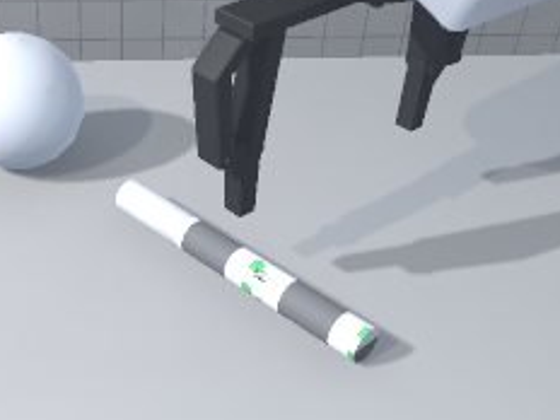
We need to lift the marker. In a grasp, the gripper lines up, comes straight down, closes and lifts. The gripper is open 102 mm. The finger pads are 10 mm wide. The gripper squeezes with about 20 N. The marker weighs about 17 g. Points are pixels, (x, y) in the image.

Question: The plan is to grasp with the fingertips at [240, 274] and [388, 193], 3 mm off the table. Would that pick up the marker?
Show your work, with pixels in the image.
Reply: Way in: a finger hits the marker at [233, 247].
Answer: No.
